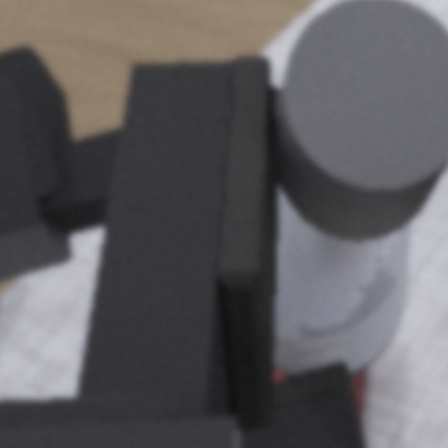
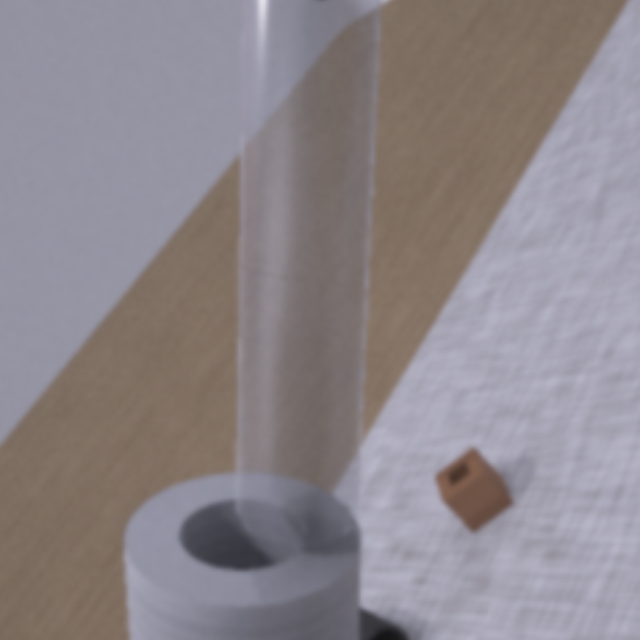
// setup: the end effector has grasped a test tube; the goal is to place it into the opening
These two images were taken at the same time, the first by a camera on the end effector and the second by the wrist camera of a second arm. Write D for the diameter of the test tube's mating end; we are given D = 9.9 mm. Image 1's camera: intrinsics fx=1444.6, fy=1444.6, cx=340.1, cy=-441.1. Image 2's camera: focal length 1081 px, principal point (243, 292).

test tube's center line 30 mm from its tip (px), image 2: (307, 158)
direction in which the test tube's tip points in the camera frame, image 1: [-0.08, 0.59, 0.80]
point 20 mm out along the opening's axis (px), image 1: (300, 174)
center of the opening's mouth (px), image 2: (242, 532)
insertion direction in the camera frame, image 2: [0.01, 0.94, 0.35]
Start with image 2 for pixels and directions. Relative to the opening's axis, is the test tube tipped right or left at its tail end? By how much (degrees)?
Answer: right, 1°
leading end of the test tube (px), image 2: (296, 520)
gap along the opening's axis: 1.4 mm
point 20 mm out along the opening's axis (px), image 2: (239, 310)
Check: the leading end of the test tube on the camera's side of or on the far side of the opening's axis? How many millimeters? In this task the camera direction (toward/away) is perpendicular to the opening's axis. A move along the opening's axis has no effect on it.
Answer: camera's side, 0.4 mm
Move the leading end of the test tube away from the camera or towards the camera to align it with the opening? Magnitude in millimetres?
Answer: away, 0.4 mm
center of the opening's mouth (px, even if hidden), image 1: (310, 226)
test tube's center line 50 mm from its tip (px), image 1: (365, 127)
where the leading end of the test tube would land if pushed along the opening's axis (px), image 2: (296, 535)
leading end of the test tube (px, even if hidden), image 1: (315, 273)
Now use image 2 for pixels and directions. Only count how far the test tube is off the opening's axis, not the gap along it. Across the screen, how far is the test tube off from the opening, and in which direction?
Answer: 4.5 mm to the right
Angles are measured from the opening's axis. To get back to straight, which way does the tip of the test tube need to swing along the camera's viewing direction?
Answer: Away from the camera
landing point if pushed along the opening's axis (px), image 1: (315, 276)
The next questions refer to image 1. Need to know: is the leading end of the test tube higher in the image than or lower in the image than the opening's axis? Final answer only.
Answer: lower
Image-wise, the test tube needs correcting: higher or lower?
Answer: Higher
